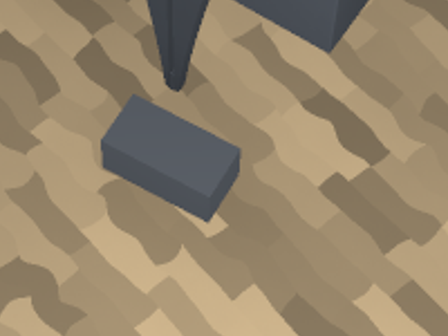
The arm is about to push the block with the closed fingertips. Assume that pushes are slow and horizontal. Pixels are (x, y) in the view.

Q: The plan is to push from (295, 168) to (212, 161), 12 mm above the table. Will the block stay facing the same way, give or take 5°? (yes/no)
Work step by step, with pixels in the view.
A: In the view, it goes mostly left.
The center of mass is at (170, 158).
The push's line passes through the center of mass.
Pushing left, through the center of mass, slides it with almost no turn.
Answer: yes
